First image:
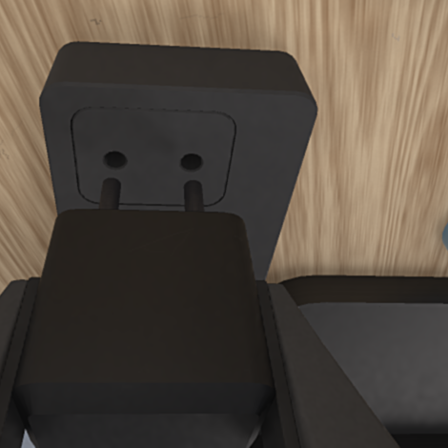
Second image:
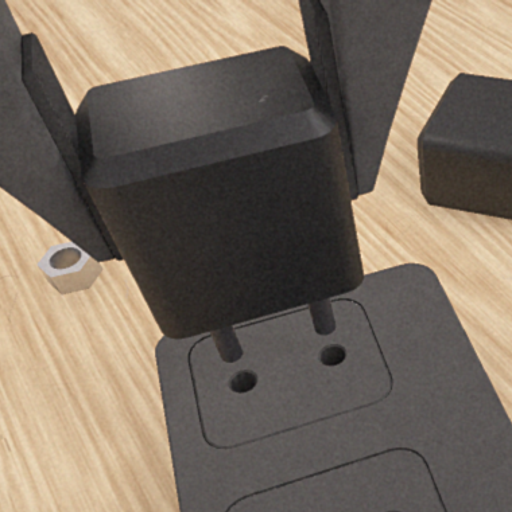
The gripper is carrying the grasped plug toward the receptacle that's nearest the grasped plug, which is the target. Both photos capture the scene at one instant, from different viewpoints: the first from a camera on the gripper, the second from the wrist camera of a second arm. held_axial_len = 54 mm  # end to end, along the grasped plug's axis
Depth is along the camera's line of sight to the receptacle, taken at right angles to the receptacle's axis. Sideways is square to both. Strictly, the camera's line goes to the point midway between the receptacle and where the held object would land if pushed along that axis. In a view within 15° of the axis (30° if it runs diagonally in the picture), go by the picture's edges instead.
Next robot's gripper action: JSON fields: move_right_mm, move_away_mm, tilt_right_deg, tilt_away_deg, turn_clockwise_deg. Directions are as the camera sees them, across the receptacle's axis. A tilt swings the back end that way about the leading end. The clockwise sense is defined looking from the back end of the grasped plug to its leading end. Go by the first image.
{"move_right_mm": 0.0, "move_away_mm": 0.0, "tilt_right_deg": 0, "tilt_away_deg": 0, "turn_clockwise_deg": 0}
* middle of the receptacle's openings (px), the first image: (153, 161)
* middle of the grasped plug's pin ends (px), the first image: (152, 184)
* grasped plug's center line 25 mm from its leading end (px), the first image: (149, 272)
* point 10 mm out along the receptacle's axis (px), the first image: (152, 189)
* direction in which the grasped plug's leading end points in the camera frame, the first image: [-0.03, -0.64, 0.76]
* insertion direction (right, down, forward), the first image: [-0.03, -0.64, 0.76]
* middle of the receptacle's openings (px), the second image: (288, 368)
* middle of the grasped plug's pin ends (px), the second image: (279, 342)
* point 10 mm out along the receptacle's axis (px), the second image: (277, 336)
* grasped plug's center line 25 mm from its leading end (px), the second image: (248, 248)
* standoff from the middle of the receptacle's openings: 8.2 mm
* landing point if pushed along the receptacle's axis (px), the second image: (288, 368)
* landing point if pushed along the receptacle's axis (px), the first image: (153, 161)
